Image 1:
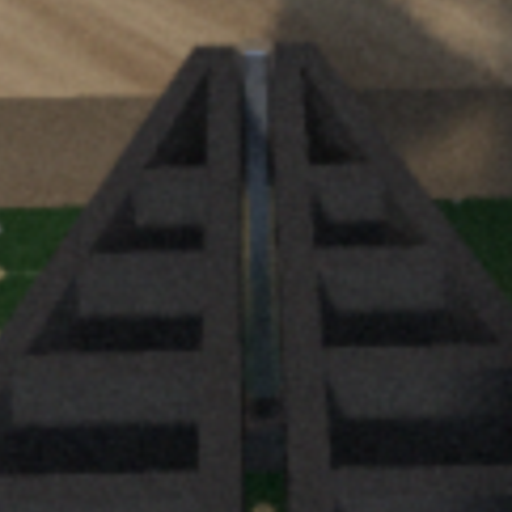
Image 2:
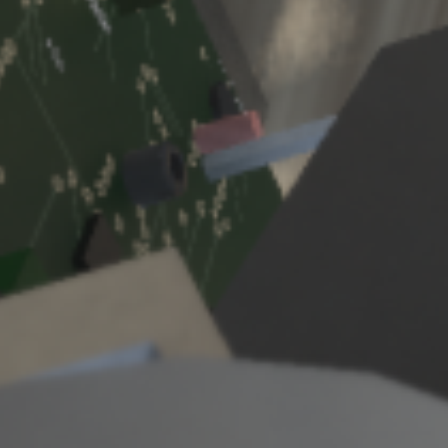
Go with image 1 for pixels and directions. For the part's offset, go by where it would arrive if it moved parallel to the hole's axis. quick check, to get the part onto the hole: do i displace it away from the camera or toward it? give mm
away from the camera, 2 mm

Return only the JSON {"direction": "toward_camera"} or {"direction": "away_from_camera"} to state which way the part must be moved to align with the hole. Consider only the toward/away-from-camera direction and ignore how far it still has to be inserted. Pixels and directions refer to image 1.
{"direction": "away_from_camera"}

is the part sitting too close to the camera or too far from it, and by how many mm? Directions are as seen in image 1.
too close to the camera, 2 mm

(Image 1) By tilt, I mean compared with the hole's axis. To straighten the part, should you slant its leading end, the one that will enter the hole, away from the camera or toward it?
away

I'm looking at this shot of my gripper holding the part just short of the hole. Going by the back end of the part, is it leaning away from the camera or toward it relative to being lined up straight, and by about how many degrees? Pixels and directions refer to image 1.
Away from the camera, 2°

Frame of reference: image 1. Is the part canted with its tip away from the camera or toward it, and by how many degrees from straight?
Tip toward the camera, 2°
